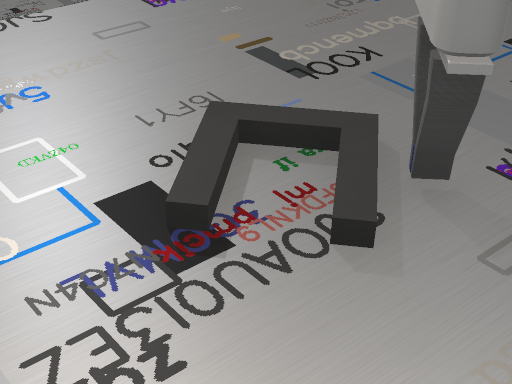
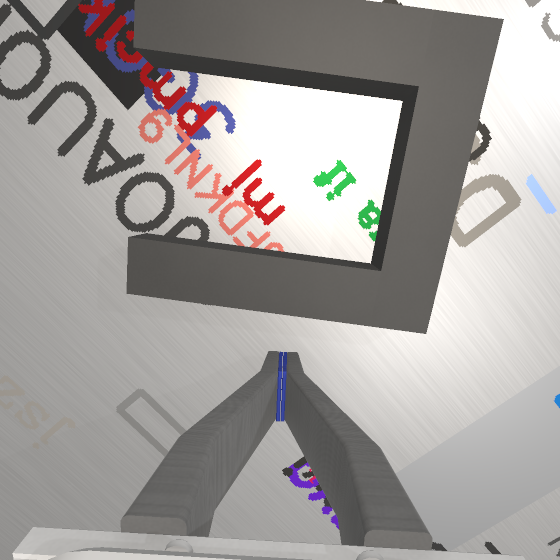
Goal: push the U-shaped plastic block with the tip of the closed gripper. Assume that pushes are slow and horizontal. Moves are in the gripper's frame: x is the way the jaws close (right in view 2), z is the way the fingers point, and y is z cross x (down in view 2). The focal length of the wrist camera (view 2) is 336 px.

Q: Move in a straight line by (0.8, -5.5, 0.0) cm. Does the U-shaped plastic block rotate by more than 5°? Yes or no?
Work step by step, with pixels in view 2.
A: The push goes from (282, 374) to (307, 251).
In view 2, it goes mostly up.
The center of mass is at (322, 176).
The push's line passes through the center of mass.
Pushing up, through the center of mass, slides it with almost no turn.
Answer: No

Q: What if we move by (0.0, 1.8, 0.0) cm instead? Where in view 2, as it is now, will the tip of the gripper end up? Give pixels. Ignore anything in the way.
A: (280, 409)
